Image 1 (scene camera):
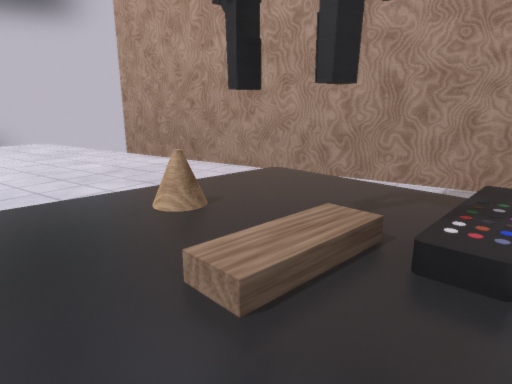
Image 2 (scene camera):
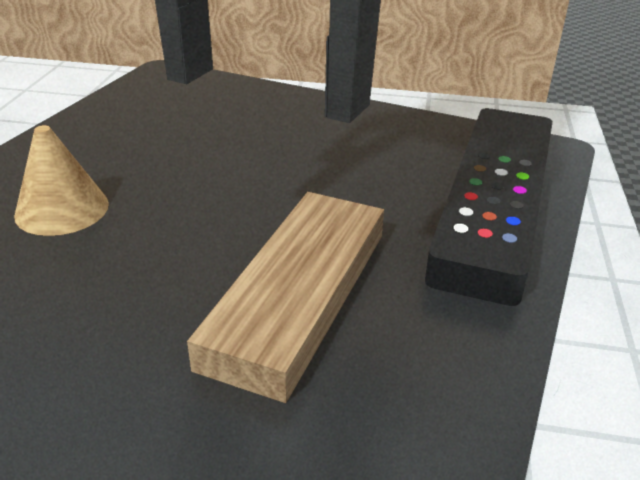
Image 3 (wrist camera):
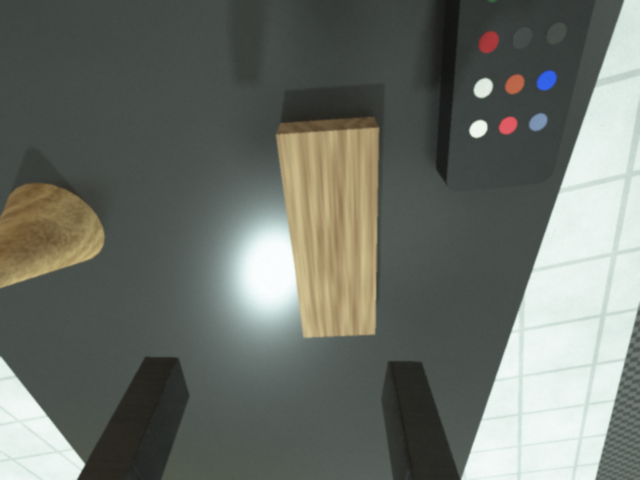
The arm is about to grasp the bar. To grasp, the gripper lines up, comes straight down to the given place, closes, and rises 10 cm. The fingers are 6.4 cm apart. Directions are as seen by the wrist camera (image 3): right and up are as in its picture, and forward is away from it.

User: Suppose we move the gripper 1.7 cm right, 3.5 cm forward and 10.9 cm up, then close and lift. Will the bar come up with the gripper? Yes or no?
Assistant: No

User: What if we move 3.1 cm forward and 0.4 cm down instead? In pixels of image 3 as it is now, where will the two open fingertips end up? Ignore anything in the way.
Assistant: (212, 357) and (370, 360)

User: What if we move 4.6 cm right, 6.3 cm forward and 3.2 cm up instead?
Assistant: (324, 264) and (453, 267)
